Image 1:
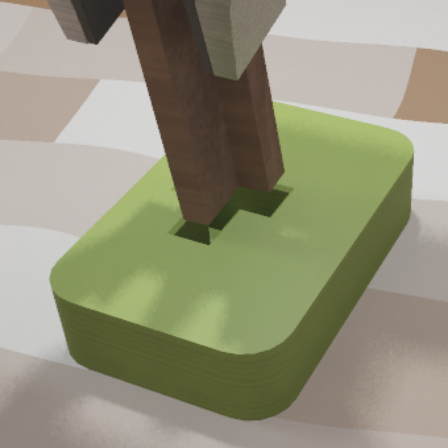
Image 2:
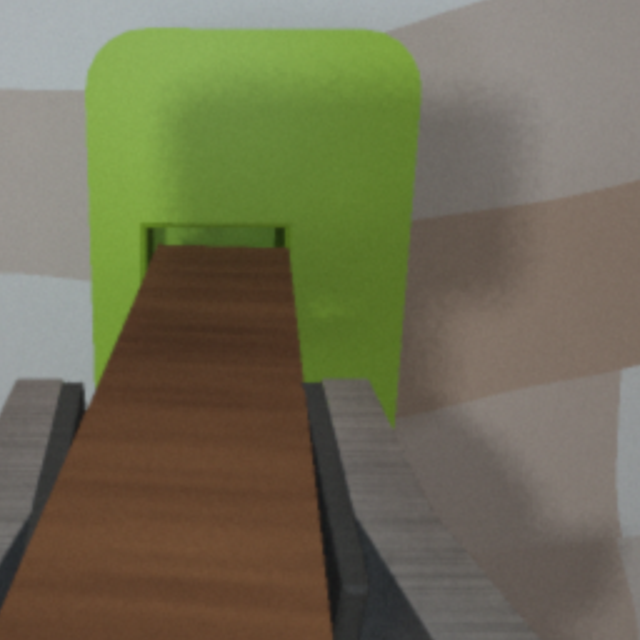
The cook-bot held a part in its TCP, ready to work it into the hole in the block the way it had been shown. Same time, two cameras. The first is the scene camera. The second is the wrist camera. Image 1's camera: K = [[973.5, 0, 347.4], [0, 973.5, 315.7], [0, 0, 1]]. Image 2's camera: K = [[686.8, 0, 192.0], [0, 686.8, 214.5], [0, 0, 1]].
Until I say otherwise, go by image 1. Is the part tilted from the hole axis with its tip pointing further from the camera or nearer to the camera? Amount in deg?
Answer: further, 1°
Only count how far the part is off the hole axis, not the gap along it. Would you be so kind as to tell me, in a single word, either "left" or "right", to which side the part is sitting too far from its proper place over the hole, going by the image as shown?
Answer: right
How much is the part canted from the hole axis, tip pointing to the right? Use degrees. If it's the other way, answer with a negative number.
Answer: 6
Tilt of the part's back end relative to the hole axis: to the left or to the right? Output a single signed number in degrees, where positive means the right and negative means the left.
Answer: -6
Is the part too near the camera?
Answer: Yes
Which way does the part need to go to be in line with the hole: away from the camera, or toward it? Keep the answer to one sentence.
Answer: It needs to go away from the camera.
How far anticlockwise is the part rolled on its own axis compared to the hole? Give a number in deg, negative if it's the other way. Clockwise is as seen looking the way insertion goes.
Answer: 0
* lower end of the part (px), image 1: (220, 192)
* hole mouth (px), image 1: (217, 206)
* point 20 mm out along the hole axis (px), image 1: (209, 133)
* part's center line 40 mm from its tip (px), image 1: (182, 35)
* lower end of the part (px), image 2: (222, 306)
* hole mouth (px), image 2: (214, 295)
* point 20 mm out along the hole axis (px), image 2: (216, 340)
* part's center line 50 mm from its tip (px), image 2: (197, 501)
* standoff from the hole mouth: 4.5 mm
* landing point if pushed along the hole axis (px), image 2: (221, 297)
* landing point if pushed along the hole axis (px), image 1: (221, 208)
